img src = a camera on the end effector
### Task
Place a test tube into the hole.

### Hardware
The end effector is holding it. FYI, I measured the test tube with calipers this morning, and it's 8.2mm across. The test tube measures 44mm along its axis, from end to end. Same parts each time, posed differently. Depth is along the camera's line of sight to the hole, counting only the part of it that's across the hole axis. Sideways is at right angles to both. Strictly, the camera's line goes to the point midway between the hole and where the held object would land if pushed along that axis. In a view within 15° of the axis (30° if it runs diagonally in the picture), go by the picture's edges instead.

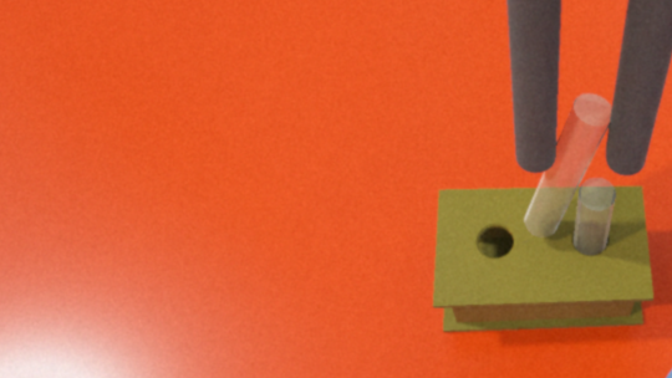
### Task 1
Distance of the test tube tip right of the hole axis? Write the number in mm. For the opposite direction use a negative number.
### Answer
11
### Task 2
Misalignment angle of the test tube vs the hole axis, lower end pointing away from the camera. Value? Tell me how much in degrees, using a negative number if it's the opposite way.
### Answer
-5.5
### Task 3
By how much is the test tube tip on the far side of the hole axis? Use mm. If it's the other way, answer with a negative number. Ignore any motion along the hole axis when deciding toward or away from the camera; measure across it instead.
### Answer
1
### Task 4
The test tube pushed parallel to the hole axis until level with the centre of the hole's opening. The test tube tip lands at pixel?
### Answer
(540, 232)

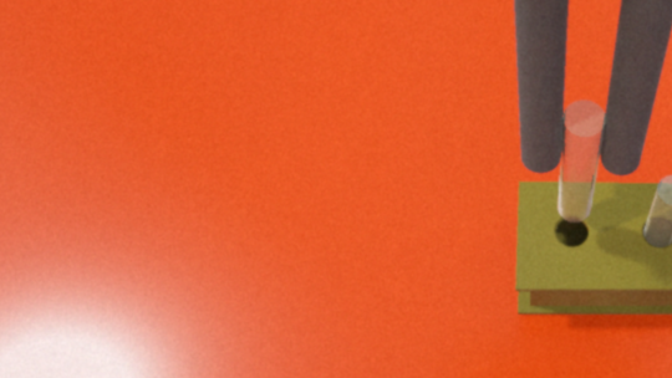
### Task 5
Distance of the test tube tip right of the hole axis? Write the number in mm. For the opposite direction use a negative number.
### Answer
0
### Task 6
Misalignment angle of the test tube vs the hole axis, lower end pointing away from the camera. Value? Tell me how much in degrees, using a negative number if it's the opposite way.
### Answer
2.2
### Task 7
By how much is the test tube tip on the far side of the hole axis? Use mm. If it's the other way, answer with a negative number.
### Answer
0
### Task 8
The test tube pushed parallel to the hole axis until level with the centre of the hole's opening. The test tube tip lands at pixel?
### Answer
(572, 230)

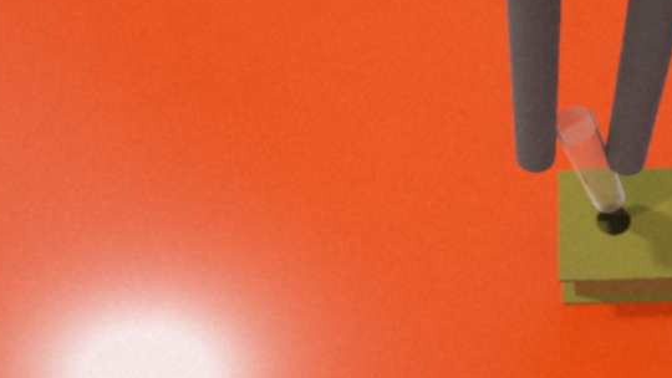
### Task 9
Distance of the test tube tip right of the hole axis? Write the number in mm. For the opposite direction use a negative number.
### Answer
-1
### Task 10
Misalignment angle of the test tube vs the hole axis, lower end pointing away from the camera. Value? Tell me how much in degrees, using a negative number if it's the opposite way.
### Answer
6.0
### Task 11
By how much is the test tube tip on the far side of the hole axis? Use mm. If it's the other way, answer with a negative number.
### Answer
2
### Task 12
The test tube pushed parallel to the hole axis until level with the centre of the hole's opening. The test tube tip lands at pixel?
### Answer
(608, 212)

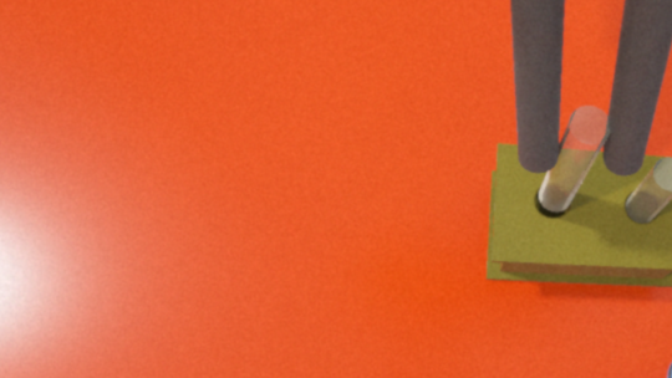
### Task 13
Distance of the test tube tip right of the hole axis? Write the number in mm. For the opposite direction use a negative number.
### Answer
0
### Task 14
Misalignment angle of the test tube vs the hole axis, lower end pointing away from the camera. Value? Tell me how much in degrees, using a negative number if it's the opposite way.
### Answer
0.2
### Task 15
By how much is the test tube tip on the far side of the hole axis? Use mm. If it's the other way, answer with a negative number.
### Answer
0
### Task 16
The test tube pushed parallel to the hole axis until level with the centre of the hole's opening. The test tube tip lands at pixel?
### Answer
(553, 200)

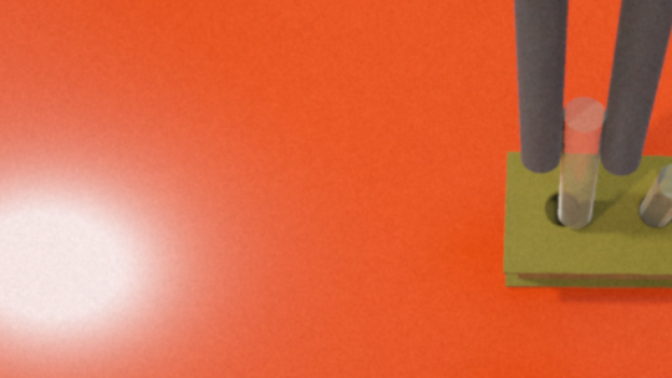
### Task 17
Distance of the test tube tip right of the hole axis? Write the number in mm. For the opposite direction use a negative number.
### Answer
3
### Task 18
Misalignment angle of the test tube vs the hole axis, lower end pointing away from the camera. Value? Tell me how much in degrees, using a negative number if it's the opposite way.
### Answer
-11.0
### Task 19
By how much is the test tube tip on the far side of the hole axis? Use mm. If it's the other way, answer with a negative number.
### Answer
-1
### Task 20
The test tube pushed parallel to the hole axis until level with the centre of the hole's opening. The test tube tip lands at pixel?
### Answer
(574, 216)

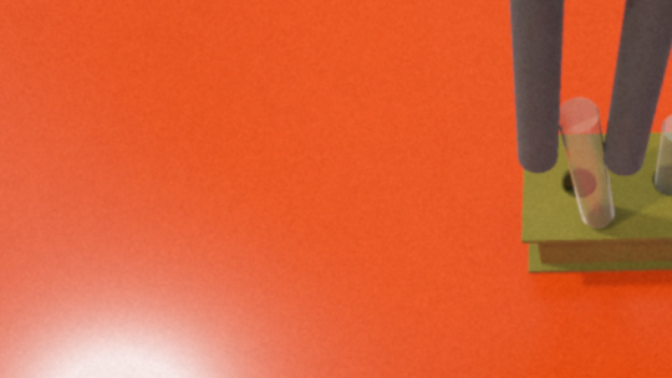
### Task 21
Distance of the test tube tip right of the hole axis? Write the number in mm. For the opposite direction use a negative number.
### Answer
4
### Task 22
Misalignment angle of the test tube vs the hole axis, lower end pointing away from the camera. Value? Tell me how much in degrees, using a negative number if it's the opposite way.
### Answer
0.1
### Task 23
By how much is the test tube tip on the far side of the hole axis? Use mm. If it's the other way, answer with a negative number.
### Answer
-10
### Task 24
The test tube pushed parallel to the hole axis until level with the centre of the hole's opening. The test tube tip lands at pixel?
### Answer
(597, 217)

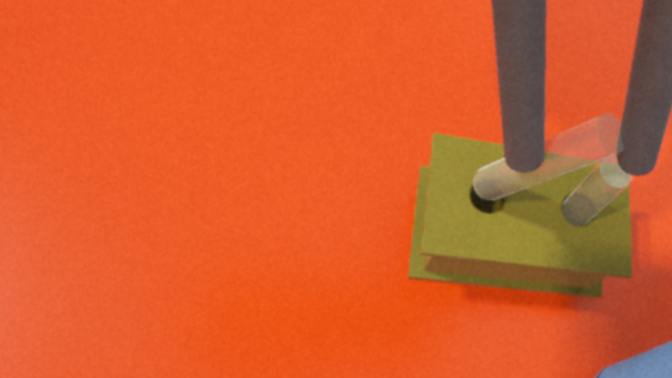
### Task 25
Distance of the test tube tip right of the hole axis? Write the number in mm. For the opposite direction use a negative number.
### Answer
-1
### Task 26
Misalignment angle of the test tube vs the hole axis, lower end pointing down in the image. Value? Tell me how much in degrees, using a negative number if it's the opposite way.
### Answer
-4.9
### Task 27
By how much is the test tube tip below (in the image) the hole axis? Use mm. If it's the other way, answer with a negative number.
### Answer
-2
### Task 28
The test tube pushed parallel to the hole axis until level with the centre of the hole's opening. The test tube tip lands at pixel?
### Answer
(483, 188)
